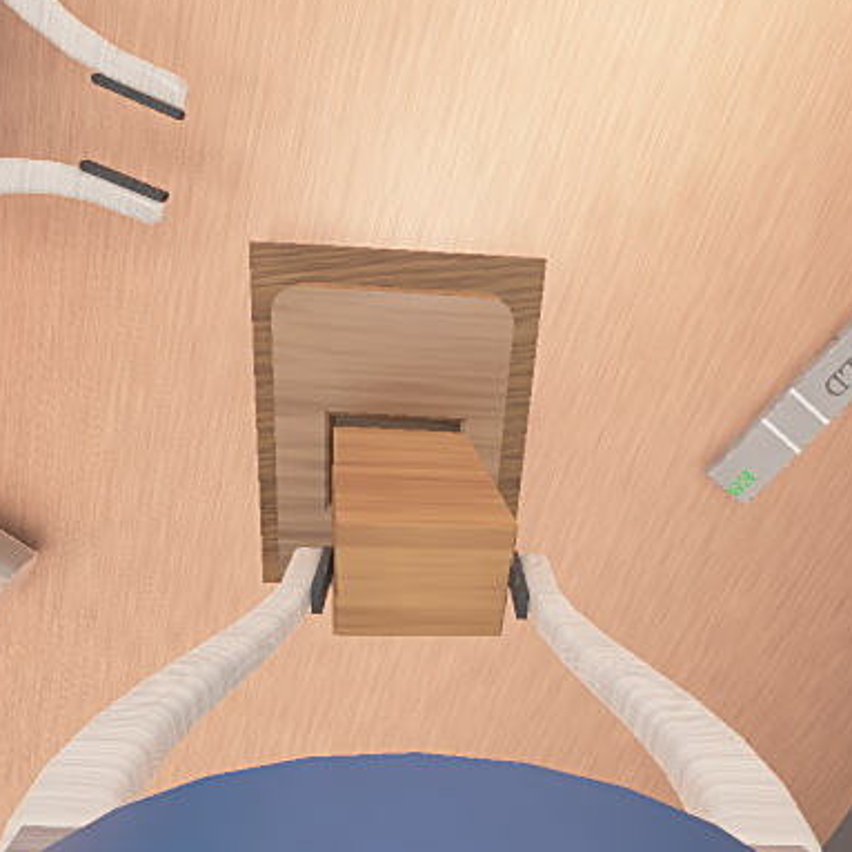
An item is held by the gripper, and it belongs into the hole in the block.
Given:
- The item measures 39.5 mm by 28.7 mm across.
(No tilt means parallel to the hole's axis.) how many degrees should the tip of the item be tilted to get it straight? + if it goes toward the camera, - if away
-2°

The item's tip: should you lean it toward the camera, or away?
away

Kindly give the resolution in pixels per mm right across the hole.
3.2

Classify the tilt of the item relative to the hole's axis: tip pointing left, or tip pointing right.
left

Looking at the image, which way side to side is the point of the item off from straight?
Left

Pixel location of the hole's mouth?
[393, 465]

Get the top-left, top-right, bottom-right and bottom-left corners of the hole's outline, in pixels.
[328, 415], [461, 422], [454, 513], [328, 506]

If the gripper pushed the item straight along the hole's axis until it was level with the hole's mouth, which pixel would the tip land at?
[397, 469]

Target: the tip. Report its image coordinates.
[397, 474]

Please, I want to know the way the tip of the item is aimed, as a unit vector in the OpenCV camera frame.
[-0.12, -0.45, 0.88]

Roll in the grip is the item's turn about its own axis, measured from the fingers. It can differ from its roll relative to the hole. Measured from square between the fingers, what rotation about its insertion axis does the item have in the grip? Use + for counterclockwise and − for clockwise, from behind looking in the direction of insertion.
-3°

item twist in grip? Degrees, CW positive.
+3°

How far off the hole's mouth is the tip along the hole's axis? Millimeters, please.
4.5 mm
